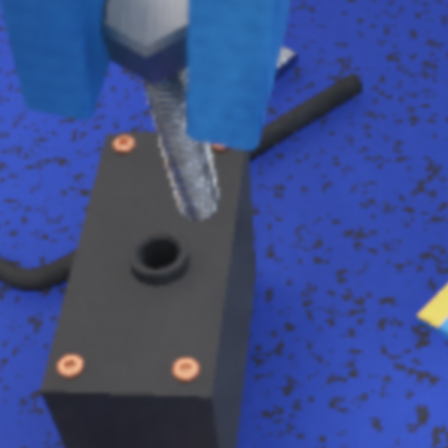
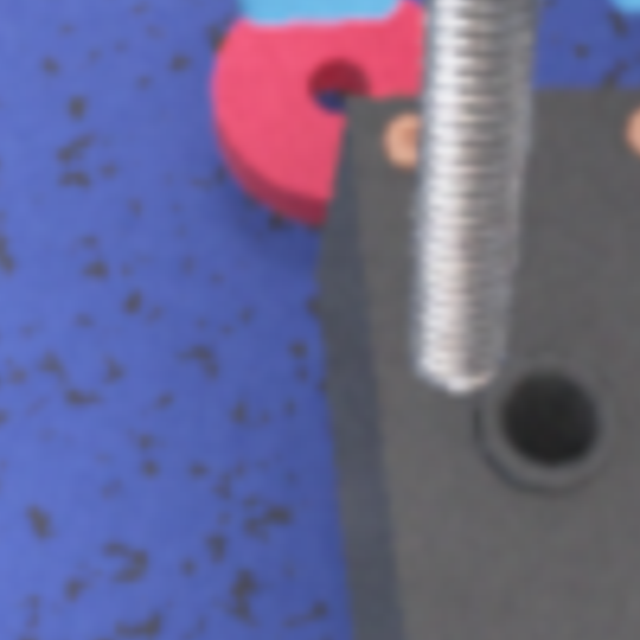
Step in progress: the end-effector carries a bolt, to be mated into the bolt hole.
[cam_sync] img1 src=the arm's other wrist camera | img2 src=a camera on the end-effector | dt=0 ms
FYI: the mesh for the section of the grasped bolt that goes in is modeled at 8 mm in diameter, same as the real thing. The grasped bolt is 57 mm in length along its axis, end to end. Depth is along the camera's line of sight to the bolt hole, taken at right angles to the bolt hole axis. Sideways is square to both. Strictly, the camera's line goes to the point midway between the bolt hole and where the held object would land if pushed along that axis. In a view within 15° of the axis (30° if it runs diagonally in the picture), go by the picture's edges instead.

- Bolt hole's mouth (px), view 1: [158, 251]
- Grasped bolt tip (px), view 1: [199, 202]
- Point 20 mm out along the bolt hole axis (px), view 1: [143, 174]
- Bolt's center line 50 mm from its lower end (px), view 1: [158, 33]
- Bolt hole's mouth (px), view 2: [551, 417]
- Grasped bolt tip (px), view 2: [456, 355]
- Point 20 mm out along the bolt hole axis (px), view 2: [596, 344]
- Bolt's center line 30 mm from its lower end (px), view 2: [476, 73]
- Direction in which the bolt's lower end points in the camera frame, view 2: [-0.07, 0.49, 0.87]
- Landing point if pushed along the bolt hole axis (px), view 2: [434, 408]
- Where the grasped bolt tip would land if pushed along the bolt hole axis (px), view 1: [206, 257]

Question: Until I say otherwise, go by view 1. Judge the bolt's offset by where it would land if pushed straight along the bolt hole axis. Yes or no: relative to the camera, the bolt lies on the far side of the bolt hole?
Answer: No

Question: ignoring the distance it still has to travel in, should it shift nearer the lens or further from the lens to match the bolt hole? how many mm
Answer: further from the lens, 4.1 mm

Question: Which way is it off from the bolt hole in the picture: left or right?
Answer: Right

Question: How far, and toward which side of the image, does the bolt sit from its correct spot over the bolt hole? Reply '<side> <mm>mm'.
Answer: right 9.6mm

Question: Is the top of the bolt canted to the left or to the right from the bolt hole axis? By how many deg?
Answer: Left, 3.7 degrees

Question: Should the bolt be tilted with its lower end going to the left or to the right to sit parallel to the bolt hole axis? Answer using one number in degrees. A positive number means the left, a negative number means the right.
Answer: 3.7

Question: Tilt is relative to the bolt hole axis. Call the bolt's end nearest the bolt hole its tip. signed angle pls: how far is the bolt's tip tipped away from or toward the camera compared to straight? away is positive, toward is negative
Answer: +22.6°
